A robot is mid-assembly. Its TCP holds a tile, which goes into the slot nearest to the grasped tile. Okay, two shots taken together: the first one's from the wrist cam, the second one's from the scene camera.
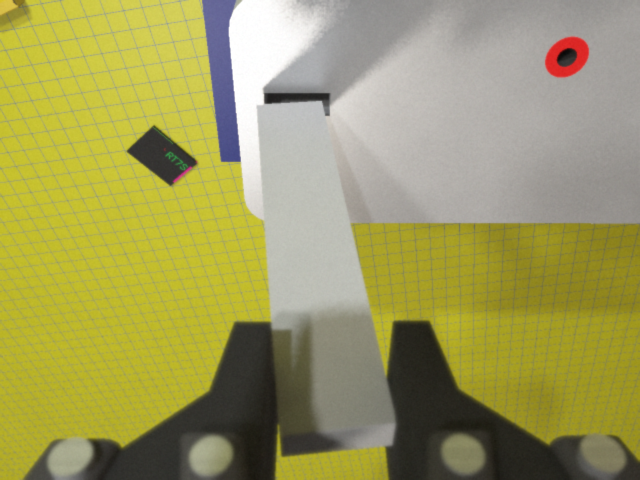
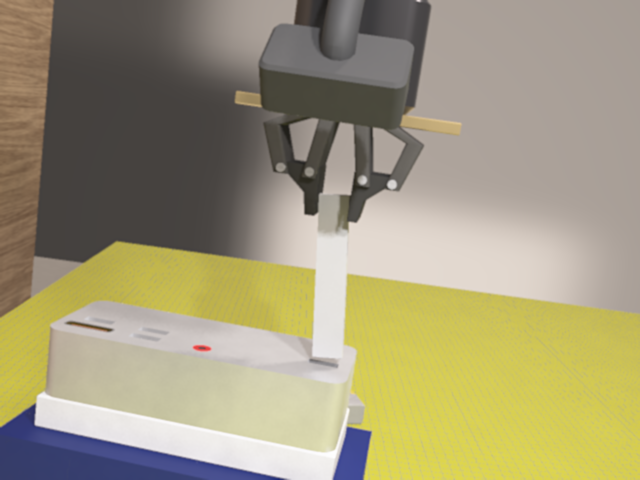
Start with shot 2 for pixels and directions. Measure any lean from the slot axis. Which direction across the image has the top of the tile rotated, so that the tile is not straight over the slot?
Left
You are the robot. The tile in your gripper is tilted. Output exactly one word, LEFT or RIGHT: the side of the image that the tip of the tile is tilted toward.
RIGHT
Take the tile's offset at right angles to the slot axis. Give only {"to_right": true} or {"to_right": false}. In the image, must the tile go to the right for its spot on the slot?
{"to_right": false}
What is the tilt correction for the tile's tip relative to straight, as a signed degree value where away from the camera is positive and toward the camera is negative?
+3°
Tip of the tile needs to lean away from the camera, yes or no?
Yes
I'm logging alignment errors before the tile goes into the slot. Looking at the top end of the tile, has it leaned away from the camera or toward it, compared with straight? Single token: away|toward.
away
